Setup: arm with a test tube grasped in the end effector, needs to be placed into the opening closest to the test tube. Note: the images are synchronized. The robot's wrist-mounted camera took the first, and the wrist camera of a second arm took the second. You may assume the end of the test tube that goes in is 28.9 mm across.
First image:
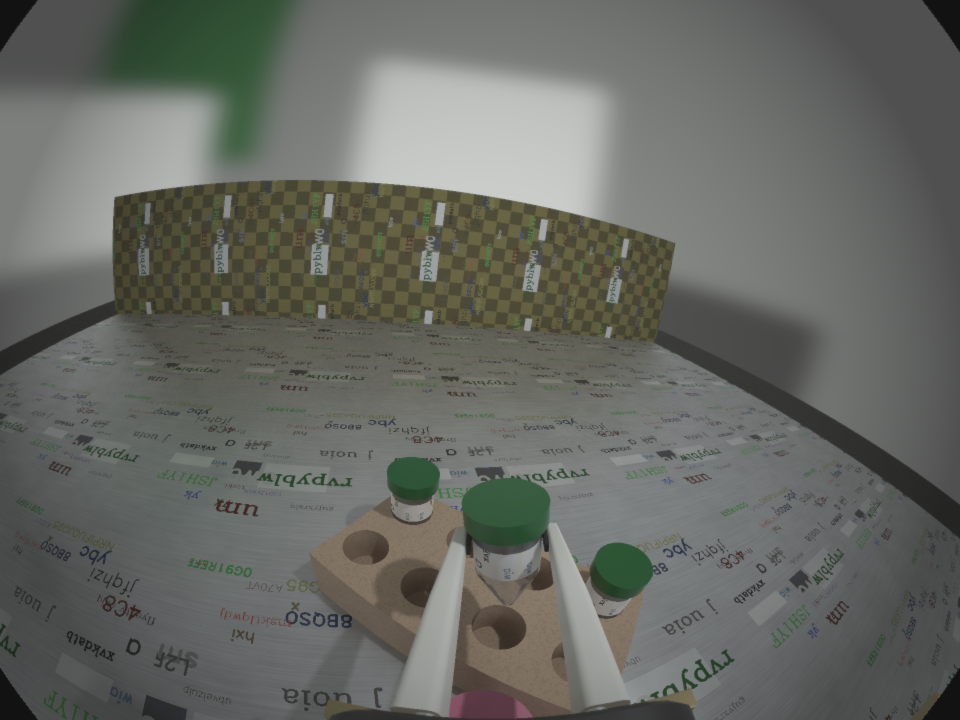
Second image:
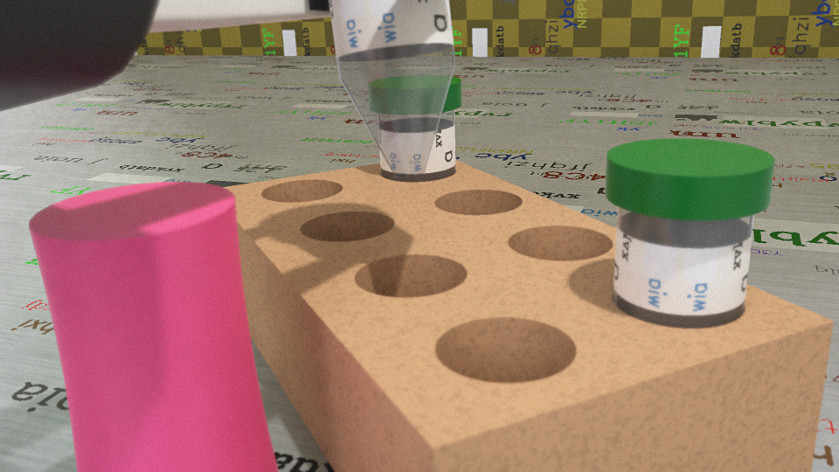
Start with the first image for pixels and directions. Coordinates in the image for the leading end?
[508, 600]
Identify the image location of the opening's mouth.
[499, 626]
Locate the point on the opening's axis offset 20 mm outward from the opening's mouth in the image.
[506, 608]
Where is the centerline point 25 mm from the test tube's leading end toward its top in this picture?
[507, 566]
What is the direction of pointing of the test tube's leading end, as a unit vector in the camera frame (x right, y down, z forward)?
[0.05, 0.98, 0.20]
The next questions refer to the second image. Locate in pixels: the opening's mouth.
[410, 274]
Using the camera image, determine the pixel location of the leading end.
[409, 176]
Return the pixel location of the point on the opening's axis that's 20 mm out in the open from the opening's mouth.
[407, 201]
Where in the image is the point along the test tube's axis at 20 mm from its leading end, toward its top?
[400, 95]
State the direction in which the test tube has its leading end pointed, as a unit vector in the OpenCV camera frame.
[0.12, 0.99, 0.12]
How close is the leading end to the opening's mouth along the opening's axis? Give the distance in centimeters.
2.61 cm
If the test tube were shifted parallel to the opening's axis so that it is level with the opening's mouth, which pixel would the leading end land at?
[414, 272]
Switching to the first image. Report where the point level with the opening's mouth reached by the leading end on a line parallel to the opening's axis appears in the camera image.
[499, 624]
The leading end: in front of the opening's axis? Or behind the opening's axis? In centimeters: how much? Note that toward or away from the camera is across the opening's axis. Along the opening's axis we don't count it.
0.14 cm behind
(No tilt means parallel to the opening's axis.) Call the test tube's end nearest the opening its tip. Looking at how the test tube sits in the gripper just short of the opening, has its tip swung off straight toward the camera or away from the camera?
Its tip has swung 3.5° toward the camera.
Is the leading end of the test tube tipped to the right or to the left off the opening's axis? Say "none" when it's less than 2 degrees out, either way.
right
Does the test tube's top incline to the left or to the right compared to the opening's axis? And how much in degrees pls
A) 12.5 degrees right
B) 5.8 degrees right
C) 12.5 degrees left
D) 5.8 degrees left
C
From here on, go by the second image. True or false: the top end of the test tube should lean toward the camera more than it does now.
True
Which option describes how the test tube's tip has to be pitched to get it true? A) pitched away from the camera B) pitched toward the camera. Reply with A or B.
A
